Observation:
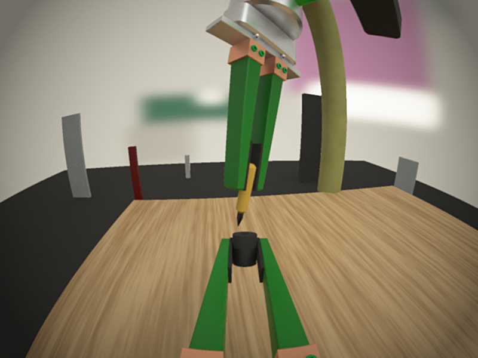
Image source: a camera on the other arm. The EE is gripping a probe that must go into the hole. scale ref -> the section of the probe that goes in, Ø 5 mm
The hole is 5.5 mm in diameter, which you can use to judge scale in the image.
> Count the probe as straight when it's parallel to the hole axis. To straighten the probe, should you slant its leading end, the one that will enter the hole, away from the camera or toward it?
toward
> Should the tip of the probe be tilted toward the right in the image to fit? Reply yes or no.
yes
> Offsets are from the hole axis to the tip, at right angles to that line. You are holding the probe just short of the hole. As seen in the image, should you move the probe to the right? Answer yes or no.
Yes
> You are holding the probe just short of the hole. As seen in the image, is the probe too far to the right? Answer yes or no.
No
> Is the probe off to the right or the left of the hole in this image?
The left
